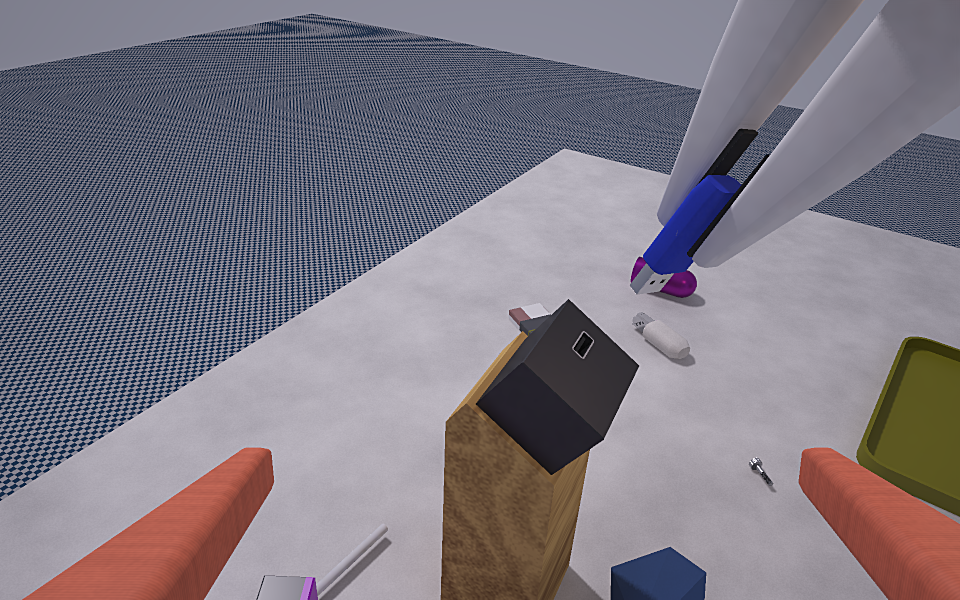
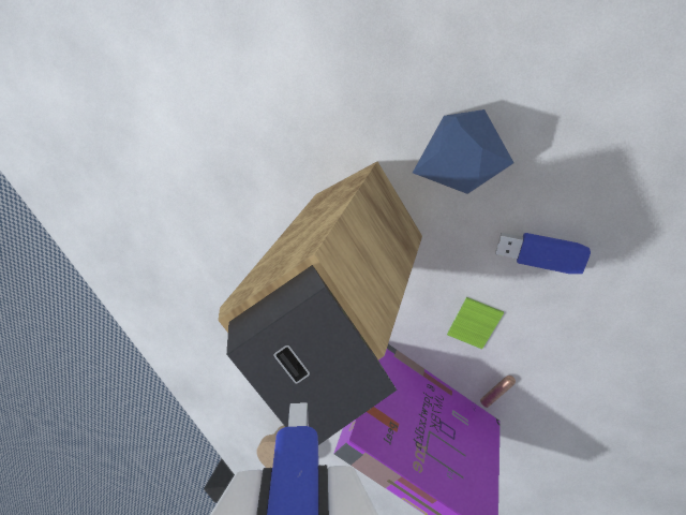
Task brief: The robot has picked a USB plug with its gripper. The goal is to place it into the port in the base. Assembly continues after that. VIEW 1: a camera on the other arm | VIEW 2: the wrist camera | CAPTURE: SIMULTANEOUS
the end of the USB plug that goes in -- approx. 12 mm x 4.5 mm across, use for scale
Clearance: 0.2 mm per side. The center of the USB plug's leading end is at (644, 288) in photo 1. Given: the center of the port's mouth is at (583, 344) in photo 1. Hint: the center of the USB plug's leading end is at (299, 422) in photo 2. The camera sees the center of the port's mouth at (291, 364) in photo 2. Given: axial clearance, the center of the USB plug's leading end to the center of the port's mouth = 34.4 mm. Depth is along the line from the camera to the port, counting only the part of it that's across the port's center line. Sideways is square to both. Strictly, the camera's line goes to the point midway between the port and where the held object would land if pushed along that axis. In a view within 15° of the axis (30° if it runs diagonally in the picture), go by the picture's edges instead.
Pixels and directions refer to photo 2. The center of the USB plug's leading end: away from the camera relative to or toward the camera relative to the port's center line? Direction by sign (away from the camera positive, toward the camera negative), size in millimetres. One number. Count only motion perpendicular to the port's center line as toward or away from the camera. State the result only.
-0.2

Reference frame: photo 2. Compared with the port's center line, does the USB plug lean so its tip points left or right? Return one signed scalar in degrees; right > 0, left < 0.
9

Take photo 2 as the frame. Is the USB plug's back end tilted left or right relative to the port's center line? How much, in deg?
9 degrees left

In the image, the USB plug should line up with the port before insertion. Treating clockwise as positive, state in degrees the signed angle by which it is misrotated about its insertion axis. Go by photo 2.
+31°

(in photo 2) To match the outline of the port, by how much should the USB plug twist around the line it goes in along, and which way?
Anticlockwise, 31°.

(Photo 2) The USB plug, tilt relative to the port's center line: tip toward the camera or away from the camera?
Toward

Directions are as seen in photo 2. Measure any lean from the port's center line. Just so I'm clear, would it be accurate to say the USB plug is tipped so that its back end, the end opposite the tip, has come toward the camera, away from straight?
No
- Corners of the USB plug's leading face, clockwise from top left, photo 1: (628, 285), (651, 282), (659, 291), (636, 295)
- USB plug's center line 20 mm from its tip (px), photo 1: (677, 246)
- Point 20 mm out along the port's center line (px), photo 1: (618, 315)
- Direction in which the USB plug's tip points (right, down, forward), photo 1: [-0.40, 0.67, 0.63]
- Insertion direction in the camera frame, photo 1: [-0.53, 0.56, 0.63]
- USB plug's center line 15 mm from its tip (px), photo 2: (297, 464)
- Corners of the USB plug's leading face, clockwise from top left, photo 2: (289, 402), (307, 402), (309, 441), (292, 441)
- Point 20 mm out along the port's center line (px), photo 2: (298, 394)
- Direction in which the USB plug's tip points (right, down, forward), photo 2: [-0.05, -0.31, 0.95]
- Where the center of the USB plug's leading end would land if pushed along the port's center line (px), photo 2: (287, 364)
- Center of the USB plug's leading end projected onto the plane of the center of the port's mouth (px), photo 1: (581, 341)
